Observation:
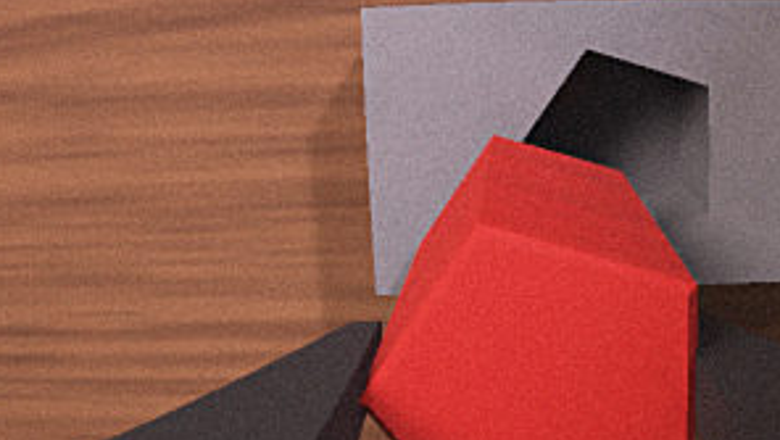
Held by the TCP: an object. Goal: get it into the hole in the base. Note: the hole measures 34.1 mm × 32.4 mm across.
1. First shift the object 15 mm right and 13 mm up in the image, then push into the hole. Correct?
Yes. It's already straight, so go ahead.
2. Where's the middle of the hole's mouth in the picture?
(622, 152)
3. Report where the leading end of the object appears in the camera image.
(531, 238)
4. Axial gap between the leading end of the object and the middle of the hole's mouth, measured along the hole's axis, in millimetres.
Unclear when looking along the axis: about 3 to 21 mm. A look from the side would settle it.
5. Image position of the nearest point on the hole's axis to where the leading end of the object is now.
(627, 158)
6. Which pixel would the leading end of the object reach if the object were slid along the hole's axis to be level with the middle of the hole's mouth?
(531, 227)
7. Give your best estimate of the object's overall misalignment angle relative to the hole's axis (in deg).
0.0
